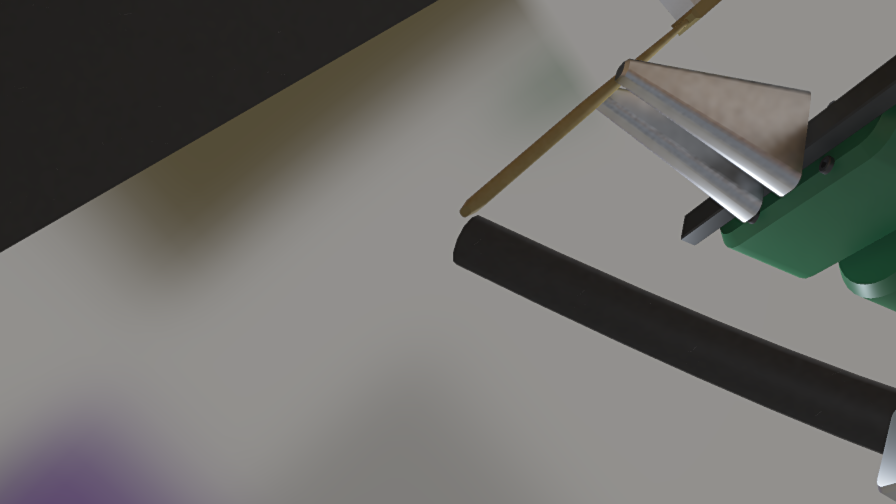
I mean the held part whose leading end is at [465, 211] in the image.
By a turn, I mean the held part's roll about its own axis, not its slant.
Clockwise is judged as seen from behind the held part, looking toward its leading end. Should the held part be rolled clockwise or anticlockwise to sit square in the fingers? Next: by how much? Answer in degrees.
clockwise, 5°

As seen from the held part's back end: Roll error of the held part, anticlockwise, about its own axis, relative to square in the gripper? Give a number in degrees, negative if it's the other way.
5

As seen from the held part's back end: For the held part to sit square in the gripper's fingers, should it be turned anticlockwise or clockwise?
clockwise

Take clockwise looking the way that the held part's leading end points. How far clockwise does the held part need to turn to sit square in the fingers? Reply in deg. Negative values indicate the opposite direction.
5
